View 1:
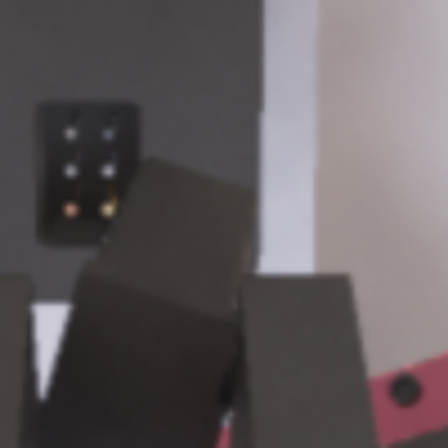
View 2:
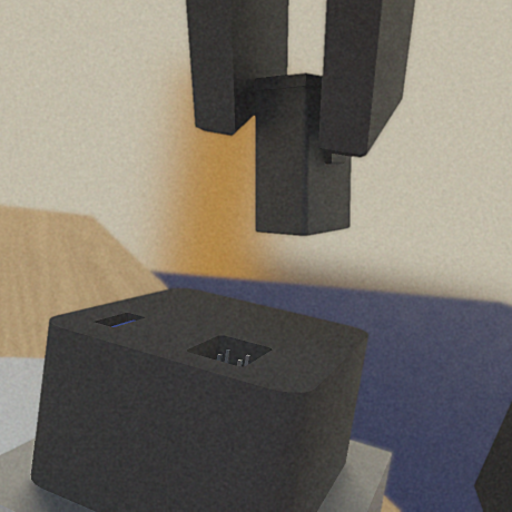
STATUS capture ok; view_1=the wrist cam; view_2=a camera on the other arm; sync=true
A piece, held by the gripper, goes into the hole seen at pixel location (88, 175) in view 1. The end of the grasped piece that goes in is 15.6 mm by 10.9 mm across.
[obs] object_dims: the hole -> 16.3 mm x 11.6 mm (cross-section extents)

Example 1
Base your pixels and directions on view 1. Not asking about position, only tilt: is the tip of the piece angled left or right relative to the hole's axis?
right

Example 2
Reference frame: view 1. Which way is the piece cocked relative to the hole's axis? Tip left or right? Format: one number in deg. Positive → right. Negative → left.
7

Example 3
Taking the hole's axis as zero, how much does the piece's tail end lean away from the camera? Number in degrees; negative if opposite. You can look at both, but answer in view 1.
6

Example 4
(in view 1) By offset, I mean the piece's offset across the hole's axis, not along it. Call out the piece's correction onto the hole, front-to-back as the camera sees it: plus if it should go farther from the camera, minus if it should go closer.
+1.8 mm

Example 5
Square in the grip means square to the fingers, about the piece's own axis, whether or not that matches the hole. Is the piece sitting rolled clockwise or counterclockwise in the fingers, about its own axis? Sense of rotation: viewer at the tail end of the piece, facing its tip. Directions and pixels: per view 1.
clockwise

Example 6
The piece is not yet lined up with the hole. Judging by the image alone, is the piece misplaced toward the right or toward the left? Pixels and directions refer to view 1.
Toward the right

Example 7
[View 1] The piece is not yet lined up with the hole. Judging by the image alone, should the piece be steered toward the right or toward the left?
Toward the left

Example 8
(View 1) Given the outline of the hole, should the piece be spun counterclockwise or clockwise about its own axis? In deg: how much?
16° counterclockwise

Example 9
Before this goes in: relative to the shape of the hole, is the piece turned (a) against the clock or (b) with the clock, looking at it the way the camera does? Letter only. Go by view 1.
b
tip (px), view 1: (179, 250)
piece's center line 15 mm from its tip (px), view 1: (151, 330)
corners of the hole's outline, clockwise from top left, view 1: (33, 100), (141, 101), (141, 249), (35, 247)
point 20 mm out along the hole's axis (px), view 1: (71, 235)
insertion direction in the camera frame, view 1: [0.04, -0.12, 0.99]
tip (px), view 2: (303, 230)
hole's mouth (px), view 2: (231, 349)
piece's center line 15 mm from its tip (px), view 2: (304, 144)
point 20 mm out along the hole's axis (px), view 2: (247, 245)
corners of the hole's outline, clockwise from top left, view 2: (184, 350), (220, 334), (274, 348), (243, 367)
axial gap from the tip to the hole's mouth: 24.6 mm
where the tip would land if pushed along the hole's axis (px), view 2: (281, 363)
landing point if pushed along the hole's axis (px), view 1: (181, 173)
